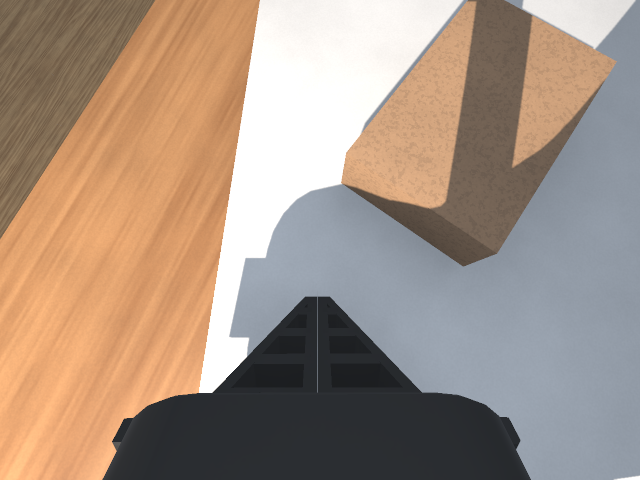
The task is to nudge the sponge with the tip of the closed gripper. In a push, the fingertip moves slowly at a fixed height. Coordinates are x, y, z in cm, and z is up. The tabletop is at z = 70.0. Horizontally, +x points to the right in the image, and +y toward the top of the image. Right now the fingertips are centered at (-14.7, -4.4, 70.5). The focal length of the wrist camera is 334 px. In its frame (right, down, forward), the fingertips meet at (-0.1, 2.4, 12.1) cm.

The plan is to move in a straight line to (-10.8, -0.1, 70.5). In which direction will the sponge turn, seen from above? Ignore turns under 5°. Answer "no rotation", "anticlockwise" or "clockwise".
no rotation
